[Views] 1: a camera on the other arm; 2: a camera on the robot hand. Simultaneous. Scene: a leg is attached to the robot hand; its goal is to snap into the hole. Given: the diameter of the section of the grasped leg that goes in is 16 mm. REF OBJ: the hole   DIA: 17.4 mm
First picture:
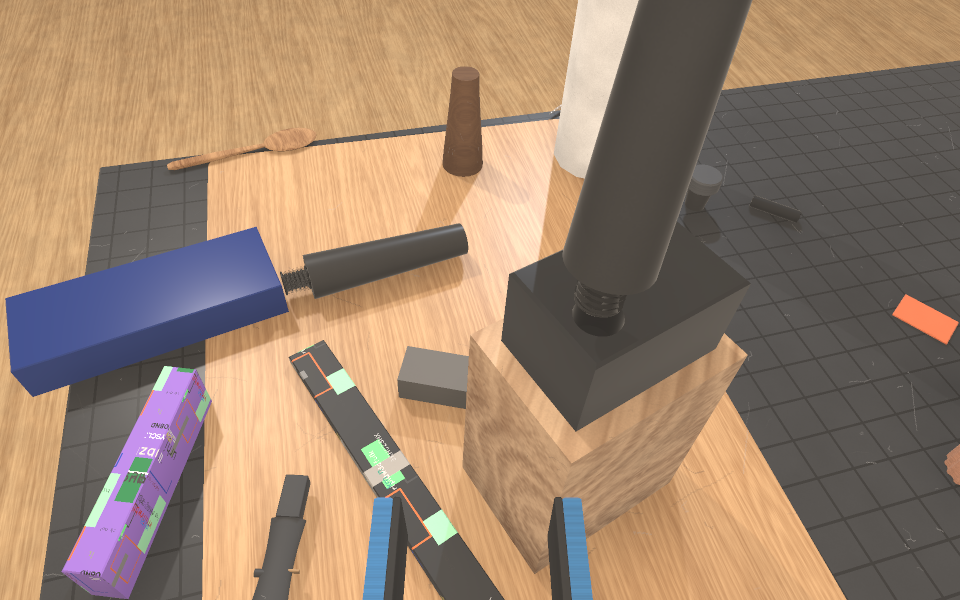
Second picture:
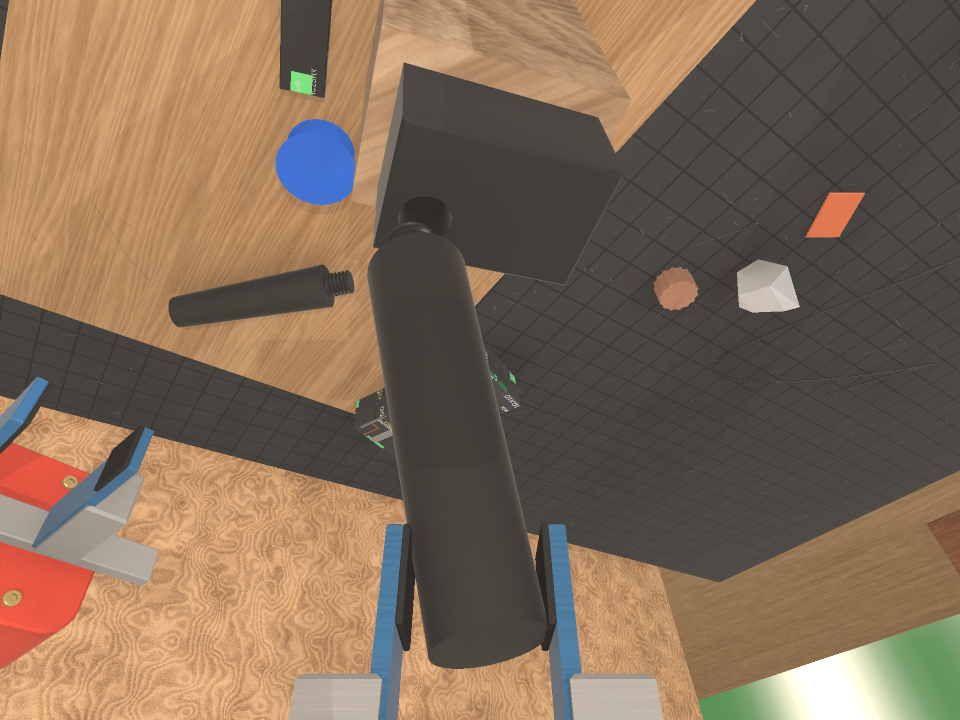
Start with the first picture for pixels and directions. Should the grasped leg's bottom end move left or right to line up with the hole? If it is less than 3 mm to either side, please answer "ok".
ok

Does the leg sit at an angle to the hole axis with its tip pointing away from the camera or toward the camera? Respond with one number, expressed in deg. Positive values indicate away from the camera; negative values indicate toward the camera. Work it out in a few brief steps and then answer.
Tip at x=597, y=301
50 mm back along its center line: x=641, y=163
If it were straight, that would be at x=633, y=174
The difference has a component of 13.3 px away from the camera
At about 2.36 px/mm, that's 13.3 / 2.36 = 5.6 mm
Its tail end leans asin(5.6 / 50) = 6° that way, so its tip points toward the camera
Final answer: -6

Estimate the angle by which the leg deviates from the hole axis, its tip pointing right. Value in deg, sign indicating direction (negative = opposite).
-1

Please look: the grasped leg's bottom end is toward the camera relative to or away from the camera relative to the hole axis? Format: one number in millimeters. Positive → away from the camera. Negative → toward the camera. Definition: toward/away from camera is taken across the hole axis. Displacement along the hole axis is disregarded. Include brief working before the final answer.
The first picture: tip at x=597, y=301, hole at x=598, y=315
The second picture: tip at x=410, y=242, hole at x=425, y=219
Let g be the gap along the axis, d the offset away from the first picture's camera, and s the offset to the right in the first picture
s ≈ -1.6 mm
In the first picture it looks 4.3 mm out along the axis: 0.66 g + 0.75 d = 4.3
In the second picture it looks 6.7 mm out along the axis: 0.56 g - 0.33 d + 0.76 s = 6.7
Solving: g = 11.5 mm, d = -4.4 mm
Final answer: -4.4
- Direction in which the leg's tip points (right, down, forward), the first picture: [-0.10, 0.72, 0.69]
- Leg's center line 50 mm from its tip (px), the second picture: x=433, y=355
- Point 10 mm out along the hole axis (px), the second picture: x=425, y=238
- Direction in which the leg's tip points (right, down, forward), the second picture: [-0.19, -0.70, 0.69]
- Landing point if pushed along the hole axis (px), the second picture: x=410, y=220
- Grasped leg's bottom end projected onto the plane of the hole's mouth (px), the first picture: x=591, y=324
